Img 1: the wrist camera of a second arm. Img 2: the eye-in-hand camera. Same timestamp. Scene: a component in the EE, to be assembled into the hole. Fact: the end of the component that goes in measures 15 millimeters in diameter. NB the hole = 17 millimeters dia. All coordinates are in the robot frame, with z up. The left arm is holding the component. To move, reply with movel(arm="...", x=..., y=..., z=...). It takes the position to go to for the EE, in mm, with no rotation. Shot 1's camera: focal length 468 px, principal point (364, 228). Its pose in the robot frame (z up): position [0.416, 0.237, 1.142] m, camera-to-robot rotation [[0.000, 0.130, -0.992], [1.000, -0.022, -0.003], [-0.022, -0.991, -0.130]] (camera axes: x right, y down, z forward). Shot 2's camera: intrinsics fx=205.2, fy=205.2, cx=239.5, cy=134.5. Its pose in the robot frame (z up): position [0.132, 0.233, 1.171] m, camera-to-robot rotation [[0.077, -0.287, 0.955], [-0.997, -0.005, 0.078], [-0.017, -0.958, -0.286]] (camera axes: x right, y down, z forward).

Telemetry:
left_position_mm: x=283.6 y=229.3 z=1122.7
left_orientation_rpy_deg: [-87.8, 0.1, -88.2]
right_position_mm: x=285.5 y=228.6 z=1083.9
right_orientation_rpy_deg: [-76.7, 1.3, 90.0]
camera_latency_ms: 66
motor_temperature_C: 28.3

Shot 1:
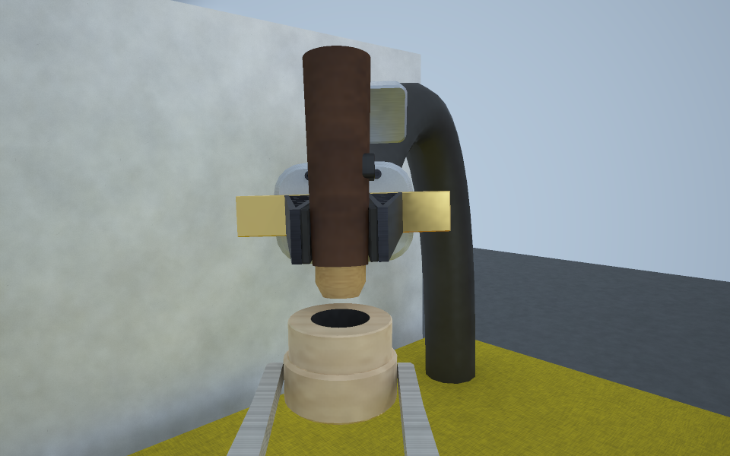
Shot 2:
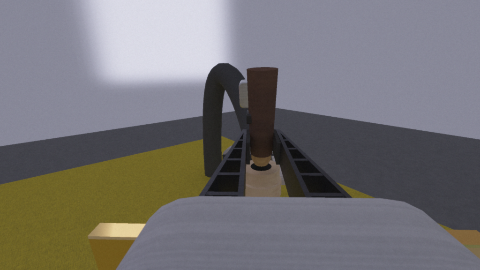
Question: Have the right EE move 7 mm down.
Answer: movel(arm="right", x=285.5, y=228.6, z=1076.9)
